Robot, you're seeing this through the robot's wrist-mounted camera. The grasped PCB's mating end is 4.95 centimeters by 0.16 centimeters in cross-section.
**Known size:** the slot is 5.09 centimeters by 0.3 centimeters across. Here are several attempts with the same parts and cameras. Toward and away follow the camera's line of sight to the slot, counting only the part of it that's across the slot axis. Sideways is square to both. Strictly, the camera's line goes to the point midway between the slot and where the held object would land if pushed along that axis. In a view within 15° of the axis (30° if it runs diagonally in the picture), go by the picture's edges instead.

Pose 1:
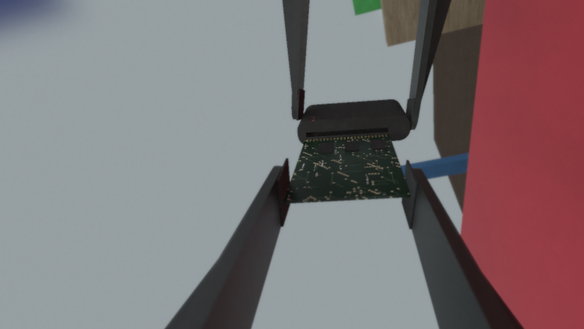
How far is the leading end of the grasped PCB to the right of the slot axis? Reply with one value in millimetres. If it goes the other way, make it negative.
0.0

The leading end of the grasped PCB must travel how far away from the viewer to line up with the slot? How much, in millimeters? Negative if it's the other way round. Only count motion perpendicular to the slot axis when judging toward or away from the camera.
0.0

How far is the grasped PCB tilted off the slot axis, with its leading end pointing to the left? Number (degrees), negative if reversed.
0

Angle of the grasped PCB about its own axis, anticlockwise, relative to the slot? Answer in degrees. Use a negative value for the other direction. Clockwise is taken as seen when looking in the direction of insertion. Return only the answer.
0

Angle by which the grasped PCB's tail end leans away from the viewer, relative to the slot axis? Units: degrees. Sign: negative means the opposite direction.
0

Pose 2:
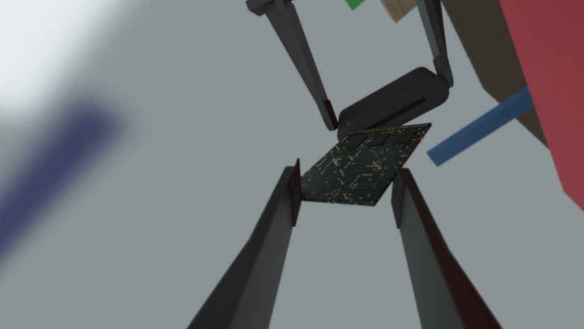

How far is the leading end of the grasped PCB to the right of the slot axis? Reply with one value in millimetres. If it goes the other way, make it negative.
-0.3

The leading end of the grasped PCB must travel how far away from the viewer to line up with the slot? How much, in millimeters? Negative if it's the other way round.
-0.5

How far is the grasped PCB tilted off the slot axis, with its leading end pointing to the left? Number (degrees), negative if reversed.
-31

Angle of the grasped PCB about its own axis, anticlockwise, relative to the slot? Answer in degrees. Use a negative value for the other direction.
-11

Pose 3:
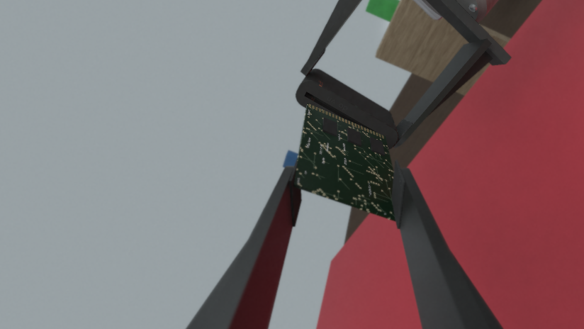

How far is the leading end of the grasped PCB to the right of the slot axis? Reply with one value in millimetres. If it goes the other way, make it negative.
+3.4

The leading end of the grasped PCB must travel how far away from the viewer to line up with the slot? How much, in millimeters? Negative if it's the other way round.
+1.2

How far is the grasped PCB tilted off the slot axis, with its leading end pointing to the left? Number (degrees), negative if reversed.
+3

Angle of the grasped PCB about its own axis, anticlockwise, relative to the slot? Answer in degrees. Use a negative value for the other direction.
+4

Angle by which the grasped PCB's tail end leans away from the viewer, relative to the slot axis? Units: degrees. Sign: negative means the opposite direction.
+10

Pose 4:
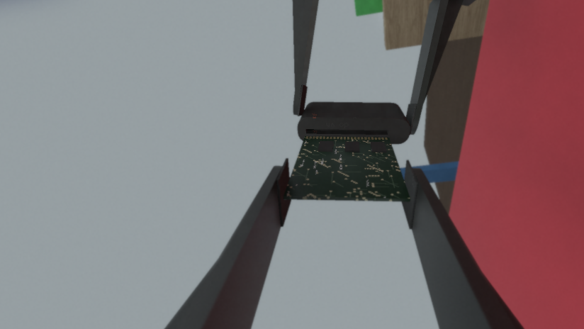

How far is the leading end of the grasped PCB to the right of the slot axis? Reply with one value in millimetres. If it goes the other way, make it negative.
0.0

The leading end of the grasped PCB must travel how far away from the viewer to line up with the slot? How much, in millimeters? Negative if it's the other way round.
0.0

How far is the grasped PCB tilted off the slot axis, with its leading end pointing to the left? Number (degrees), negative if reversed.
0

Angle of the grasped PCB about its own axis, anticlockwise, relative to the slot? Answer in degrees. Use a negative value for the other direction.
0

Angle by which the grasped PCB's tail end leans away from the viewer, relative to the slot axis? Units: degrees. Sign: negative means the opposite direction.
0
